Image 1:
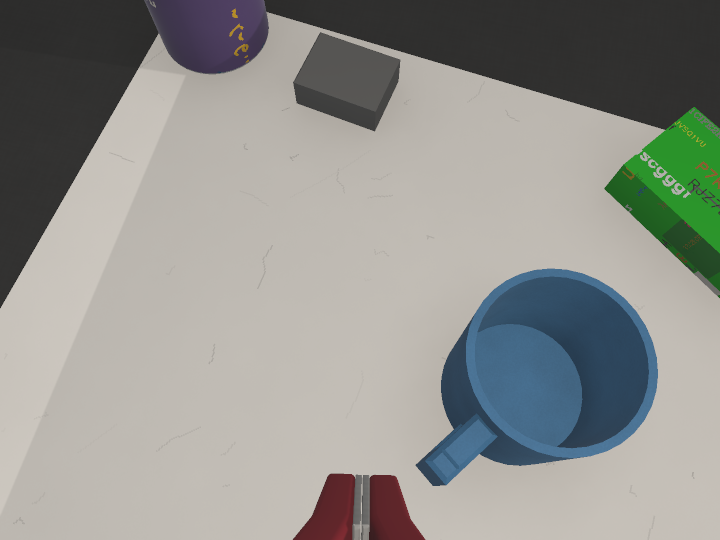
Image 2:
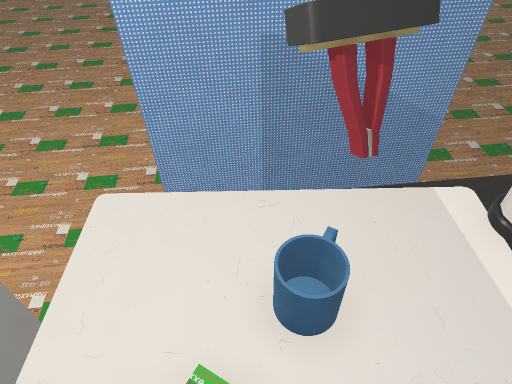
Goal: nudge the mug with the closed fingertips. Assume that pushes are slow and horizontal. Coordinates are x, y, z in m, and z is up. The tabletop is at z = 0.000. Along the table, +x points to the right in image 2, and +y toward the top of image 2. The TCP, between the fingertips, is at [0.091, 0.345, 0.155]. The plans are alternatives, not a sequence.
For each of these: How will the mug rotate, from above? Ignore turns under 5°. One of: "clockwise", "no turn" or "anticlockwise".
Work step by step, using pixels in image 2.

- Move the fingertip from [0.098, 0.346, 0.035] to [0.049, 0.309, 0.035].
Center of mass: [310, 283]
Path: [350, 229] to [314, 254]
Looking along the push, its line passes 0.025 m right of the center of mass.
Pushing on the right turns it counterclockwise.
Answer: anticlockwise

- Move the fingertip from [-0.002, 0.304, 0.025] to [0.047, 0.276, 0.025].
Center of mass: [310, 283]
Path: [270, 264] to [315, 284]
Looking along the push, its line passes 0.008 m left of the center of mass.
Pushing on the left turns it clockwise.
Answer: clockwise
